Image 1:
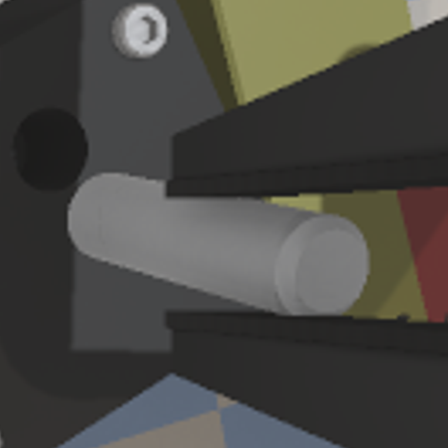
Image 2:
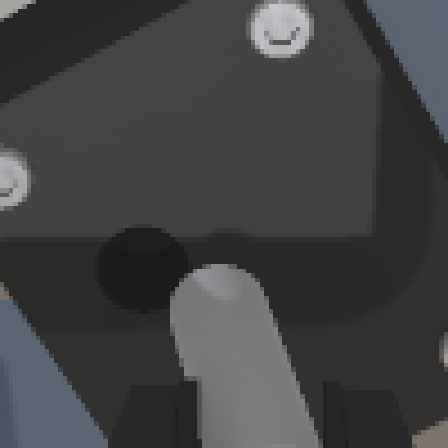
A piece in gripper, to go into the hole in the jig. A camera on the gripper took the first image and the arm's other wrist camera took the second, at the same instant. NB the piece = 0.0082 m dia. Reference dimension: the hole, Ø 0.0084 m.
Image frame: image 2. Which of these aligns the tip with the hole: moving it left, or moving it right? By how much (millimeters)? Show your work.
Tip at (216, 303), hole at (142, 269)
Gap along the axis ≈ 8.2 mm
Pushed straight in, it lands at (213, 261)
Its miss has a component of 70.9 px right
Scale that way ≈ 11.37 px/mm
Offset = 70.9 / 11.37 = 6.2 mm
So: 6.2 mm left

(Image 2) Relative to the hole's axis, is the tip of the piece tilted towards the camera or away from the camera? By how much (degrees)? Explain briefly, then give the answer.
If it were straight, the piece would be seen about 27° from end-on
It's seen about 28° from end-on
Its back end leans 28 - 27 = 1° away from the camera, so its tip points towards the camera
So: 1° towards
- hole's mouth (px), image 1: (50, 149)
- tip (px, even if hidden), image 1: (101, 214)
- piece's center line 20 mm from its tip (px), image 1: (237, 248)
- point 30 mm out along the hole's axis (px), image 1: (249, 142)
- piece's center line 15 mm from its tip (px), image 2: (243, 391)
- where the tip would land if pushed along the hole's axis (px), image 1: (55, 212)

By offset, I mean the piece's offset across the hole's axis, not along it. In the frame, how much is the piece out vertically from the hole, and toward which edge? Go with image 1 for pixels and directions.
6.2 mm, toward the bottom edge
